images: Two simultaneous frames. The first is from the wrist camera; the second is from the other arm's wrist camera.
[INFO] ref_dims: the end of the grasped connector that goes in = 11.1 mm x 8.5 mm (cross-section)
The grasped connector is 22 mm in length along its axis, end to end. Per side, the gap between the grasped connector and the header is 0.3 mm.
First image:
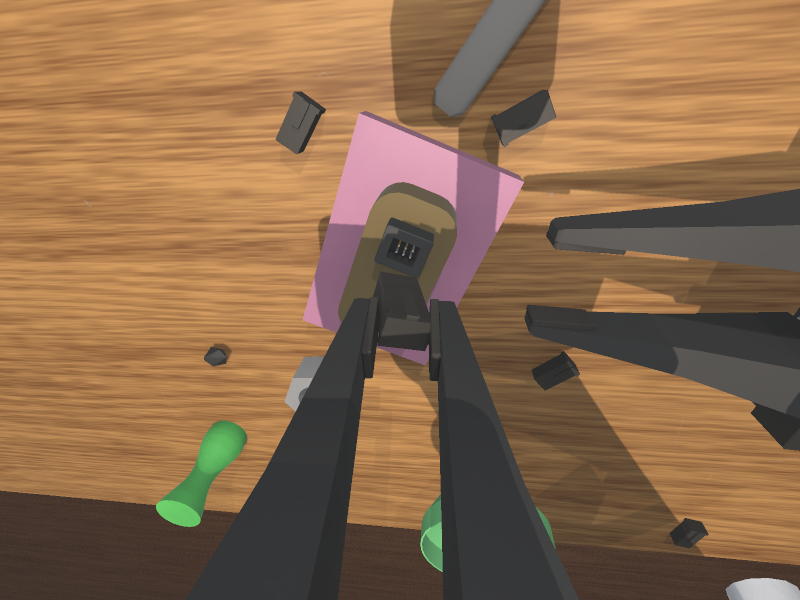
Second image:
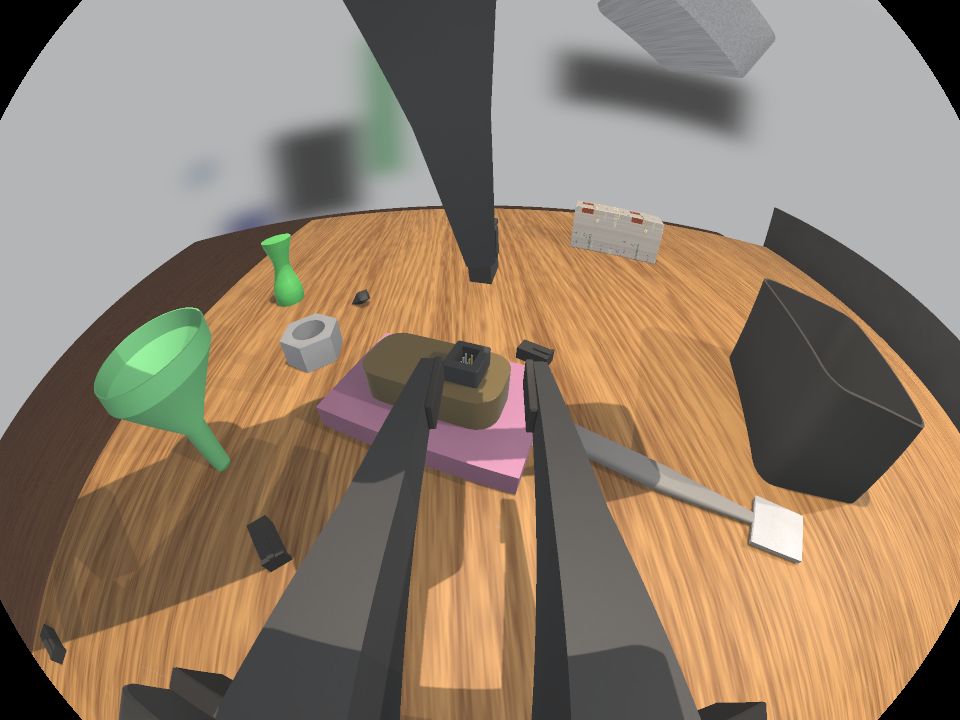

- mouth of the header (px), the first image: (403, 252)
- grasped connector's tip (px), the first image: (394, 286)
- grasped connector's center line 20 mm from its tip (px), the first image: (405, 329)
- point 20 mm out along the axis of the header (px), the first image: (396, 274)
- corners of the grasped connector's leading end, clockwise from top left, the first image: (380, 270), (416, 277), (408, 300), (372, 295)
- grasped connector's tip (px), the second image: (484, 274)
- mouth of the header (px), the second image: (467, 355)
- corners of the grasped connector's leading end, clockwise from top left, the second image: (477, 264), (498, 267), (491, 285), (469, 282)
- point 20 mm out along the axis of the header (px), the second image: (466, 317)
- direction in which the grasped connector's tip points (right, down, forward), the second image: [0.07, 0.58, 0.81]
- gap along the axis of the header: 41.3 mm
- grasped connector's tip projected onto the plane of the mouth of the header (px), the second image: (482, 358)
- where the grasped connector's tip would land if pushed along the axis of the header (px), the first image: (408, 236)

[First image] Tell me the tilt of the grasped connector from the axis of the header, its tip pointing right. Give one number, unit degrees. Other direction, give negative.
-16

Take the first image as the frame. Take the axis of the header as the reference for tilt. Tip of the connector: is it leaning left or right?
Left.

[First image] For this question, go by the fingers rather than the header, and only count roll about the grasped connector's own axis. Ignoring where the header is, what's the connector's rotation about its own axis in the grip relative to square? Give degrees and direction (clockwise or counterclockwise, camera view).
16° clockwise

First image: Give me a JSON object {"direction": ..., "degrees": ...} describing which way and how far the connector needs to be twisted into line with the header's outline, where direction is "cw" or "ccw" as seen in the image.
{"direction": "cw", "degrees": 4}

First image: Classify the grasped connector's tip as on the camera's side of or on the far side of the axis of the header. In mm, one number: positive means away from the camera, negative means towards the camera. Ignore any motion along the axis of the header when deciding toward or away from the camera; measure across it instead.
-7.2

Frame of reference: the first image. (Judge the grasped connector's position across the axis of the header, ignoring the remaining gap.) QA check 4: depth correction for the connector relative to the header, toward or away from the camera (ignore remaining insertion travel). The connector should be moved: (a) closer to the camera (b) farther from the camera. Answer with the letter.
b

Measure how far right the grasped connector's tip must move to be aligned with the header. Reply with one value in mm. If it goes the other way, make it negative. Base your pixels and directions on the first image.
-0.4

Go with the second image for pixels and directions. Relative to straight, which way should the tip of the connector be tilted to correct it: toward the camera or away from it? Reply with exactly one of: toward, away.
toward

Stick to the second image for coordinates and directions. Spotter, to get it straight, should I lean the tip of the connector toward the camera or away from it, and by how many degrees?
Toward the camera, 16°
